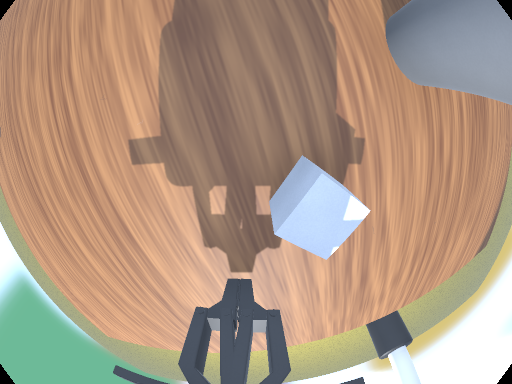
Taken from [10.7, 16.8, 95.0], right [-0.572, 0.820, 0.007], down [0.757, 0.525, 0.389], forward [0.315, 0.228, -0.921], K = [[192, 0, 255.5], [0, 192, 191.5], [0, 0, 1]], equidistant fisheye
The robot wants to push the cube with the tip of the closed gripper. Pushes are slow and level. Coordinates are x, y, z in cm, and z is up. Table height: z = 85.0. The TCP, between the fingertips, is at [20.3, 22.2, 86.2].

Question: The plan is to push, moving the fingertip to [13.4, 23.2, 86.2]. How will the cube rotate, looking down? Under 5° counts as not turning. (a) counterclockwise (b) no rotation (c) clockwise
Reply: a

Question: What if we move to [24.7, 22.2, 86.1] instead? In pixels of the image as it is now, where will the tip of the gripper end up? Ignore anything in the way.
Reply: [213, 309]
